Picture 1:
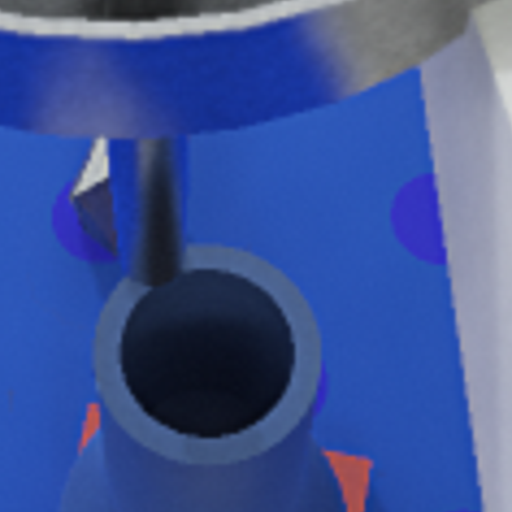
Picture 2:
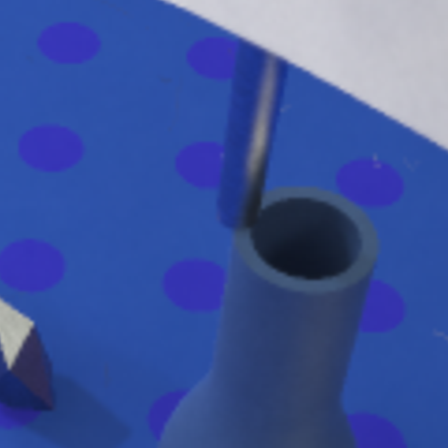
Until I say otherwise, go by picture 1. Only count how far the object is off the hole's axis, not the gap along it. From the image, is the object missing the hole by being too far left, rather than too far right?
Yes

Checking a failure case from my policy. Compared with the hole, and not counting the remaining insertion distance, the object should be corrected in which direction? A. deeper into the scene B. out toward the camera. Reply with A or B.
B
